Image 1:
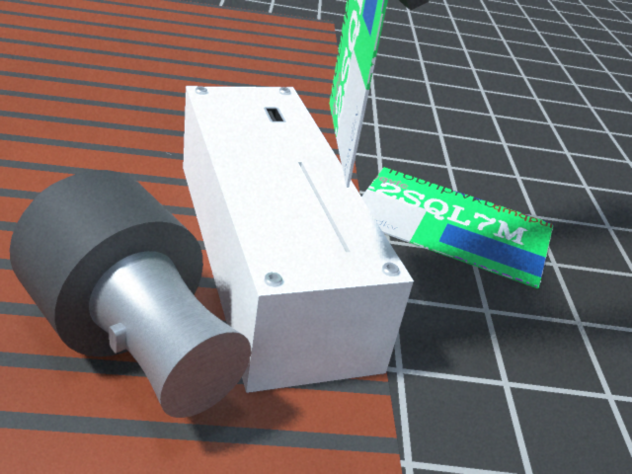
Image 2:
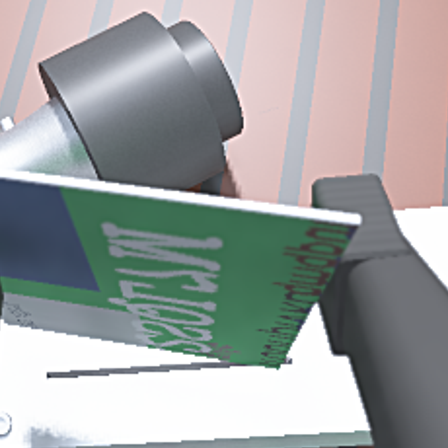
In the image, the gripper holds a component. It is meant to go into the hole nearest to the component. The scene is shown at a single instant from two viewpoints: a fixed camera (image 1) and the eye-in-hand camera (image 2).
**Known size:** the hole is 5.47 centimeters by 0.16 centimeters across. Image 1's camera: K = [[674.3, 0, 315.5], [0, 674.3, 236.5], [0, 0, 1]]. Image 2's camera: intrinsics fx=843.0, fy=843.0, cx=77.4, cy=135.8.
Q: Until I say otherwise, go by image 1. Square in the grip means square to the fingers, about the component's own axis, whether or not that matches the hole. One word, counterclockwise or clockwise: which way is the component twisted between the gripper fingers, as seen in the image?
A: clockwise
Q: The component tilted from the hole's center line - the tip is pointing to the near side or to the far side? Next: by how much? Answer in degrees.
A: 0 degrees
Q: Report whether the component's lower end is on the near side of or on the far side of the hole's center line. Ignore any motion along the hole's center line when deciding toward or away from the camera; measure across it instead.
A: Near side
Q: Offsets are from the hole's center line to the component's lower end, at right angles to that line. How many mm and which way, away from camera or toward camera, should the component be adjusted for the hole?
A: 4.6 mm away from the camera.
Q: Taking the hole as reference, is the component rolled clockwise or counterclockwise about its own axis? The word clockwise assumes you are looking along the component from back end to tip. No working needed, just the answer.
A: Clockwise
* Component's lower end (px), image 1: [338, 141]
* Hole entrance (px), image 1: [321, 203]
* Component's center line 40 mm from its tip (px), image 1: [361, 14]
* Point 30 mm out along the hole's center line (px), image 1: [336, 124]
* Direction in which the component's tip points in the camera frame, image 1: [-0.15, 0.80, 0.58]
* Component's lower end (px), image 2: [138, 344]
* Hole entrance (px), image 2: [167, 367]
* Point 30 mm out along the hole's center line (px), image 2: [163, 341]
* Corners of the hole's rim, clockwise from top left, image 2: [49, 371], [288, 356], [289, 363], [49, 379]
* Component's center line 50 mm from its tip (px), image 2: [118, 276]
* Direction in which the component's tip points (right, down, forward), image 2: [0.12, 0.42, 0.90]
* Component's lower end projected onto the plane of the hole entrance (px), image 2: [145, 367]
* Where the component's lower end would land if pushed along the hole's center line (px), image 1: [325, 211]
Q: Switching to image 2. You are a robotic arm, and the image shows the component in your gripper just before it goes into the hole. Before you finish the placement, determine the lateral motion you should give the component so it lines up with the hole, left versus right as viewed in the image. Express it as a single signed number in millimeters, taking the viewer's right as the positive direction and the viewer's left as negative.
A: +4.9 mm
